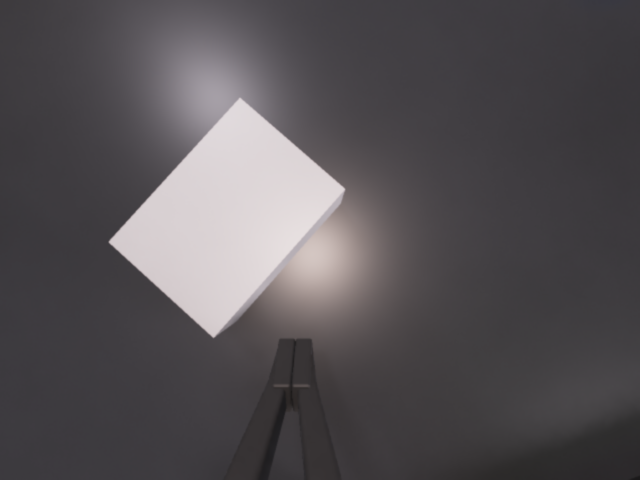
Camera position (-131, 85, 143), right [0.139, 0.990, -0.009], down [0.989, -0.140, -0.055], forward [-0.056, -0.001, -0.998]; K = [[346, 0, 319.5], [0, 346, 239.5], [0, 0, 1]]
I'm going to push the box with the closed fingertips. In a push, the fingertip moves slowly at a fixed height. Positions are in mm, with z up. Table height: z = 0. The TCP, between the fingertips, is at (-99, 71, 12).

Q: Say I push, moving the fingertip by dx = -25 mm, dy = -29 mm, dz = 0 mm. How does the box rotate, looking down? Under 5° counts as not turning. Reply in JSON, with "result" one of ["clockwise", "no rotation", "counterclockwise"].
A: {"result": "clockwise"}

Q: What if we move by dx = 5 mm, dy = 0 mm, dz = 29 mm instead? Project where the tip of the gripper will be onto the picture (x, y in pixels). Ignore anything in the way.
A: (291, 396)
